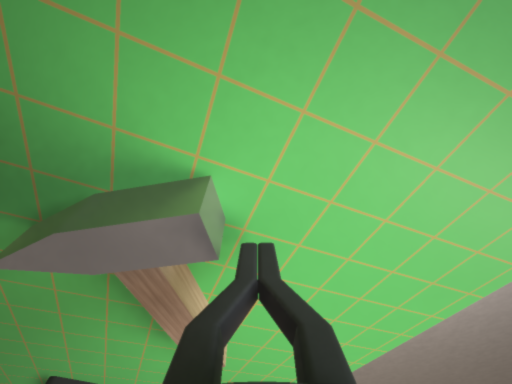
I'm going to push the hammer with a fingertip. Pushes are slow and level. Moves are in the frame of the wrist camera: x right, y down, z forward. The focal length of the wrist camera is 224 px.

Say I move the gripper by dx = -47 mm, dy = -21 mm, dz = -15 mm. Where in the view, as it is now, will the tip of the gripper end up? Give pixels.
[169, 223]

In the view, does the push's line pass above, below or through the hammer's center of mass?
Above it

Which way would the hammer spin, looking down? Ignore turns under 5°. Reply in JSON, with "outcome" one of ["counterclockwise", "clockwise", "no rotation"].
{"outcome": "counterclockwise"}

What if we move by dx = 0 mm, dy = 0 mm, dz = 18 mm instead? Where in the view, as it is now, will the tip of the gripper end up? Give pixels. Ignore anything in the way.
[257, 247]
